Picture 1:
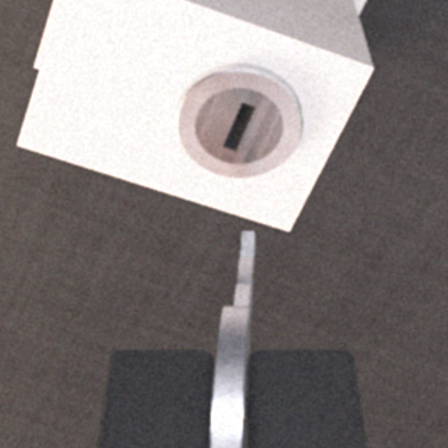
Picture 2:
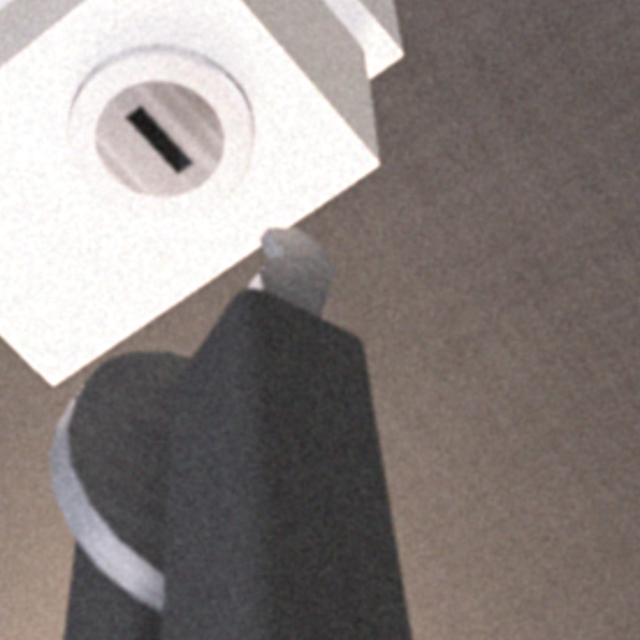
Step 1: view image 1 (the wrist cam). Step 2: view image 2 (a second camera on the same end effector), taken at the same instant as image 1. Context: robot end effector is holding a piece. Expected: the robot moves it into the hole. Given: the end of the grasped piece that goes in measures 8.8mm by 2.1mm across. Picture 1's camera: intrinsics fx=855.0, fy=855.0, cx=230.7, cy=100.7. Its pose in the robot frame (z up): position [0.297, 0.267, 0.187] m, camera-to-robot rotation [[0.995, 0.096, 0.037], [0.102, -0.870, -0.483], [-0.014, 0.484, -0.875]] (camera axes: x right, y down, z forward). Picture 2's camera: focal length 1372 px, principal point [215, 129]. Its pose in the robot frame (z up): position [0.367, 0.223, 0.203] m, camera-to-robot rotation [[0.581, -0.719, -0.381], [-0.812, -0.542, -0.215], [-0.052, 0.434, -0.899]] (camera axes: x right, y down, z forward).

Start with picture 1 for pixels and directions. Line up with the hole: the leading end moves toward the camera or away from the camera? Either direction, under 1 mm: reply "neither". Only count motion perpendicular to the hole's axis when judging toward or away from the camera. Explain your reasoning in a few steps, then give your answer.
Picture 1: leading end at [248, 245], hole at [238, 126]
Picture 2: leading end at [301, 241], hole at [159, 140]
Let g be the gap along the axis, d the offset away from picture 1's camera, and s the offset to the right in picture 1
s ≈ 1.7 mm
In picture 1 it looks 19.8 mm out along the axis: 0.51 g + 0.86 d - 0.01 s = 19.8
In picture 2 it looks 17.1 mm across the axis (right is positive): 0.95 d + 0.31 s = 17.1
Solving: g = 9.4 mm, d = 17.4 mm
=> toward

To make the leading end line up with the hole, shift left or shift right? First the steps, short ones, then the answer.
Leading end at [248, 245], hole at [238, 126]
Gap along the axis ≈ 9.4 mm
Pushed straight in, it lands at [248, 212]
Its miss has a component of 9.7 px right
Scale that way ≈ 5.84 px/mm
Offset = 9.7 / 5.84 = 1.7 mm
=> left

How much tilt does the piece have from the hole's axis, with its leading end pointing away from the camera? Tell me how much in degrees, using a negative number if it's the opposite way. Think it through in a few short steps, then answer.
If it were straight, the piece would be seen about 39° from end-on
It's seen about 28° from end-on
Its tail end leans 39 - 28 = 11° toward the camera, so its leading end points away from the camera
=> 11

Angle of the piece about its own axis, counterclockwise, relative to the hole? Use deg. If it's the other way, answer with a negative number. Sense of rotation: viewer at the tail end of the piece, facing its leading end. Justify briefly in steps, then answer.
Across its leading end, its midline runs from [242, 245] to [254, 245]
Matched to the hole, that would run from [242, 243] to [254, 247]
So it's rolled about 21° counterclockwise
=> 21

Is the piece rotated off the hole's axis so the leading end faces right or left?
right

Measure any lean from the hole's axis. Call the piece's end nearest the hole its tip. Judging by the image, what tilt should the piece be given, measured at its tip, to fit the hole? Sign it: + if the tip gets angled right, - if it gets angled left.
-3°

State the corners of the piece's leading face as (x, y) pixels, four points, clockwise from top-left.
[242, 238], [255, 238], [254, 252], [242, 252]

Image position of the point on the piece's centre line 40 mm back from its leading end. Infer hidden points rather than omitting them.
[234, 402]

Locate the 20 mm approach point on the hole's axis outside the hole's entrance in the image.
[238, 196]

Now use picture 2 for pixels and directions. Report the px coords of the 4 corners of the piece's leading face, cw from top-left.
[295, 227], [316, 240], [306, 254], [285, 241]

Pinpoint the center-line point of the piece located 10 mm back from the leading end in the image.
[283, 285]

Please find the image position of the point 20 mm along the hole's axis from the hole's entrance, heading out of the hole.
[141, 229]

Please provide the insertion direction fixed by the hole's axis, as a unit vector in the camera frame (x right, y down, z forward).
[0.05, -0.43, 0.90]

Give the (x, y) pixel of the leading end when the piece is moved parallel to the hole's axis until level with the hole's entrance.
[300, 199]

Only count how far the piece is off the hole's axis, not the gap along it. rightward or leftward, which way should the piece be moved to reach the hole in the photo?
leftward
